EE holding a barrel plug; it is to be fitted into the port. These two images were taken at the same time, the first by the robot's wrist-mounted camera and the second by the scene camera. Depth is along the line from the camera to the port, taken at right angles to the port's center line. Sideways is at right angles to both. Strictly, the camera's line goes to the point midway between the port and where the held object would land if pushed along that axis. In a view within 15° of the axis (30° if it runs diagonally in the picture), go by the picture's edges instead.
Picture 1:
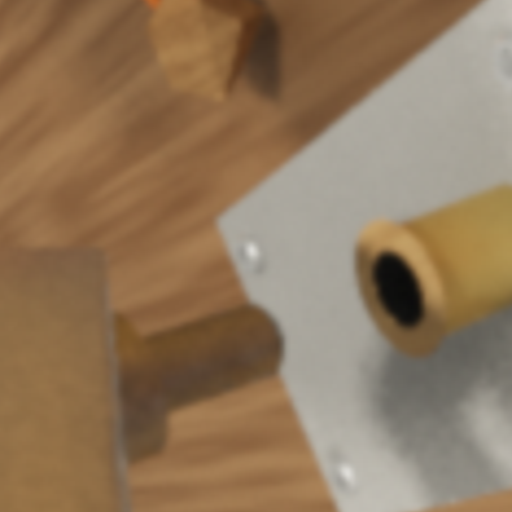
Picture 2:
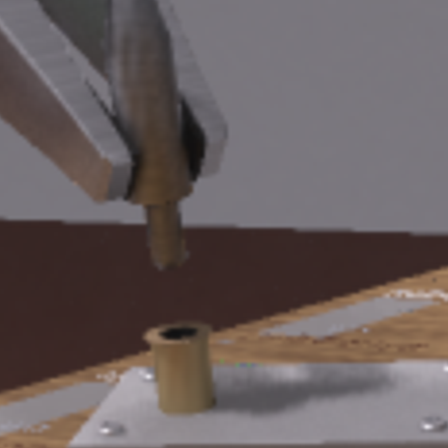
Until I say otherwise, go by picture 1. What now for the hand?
It's lined up and straight, so push it straight in.
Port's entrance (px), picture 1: (398, 289)
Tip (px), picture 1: (270, 336)
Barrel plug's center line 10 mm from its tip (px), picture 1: (143, 379)
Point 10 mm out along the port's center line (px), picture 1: (286, 334)
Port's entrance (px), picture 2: (178, 333)
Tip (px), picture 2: (170, 264)
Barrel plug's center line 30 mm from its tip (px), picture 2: (141, 69)
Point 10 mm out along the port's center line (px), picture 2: (170, 271)
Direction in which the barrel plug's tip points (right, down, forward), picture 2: [0.10, 0.86, 0.49]
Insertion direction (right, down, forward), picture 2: [0.09, 0.88, 0.46]
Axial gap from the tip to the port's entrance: 11.2 mm
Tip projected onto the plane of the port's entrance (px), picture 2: (179, 334)
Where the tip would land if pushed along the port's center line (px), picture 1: (395, 286)

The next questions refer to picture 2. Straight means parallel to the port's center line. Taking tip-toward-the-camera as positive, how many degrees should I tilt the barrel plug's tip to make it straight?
2 degrees

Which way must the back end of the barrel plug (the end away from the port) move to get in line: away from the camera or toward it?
Away from the camera

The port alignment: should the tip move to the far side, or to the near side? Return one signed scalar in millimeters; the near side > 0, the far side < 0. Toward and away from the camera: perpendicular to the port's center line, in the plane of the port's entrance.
-0.3

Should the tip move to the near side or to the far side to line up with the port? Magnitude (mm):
Far side, 0.3 mm
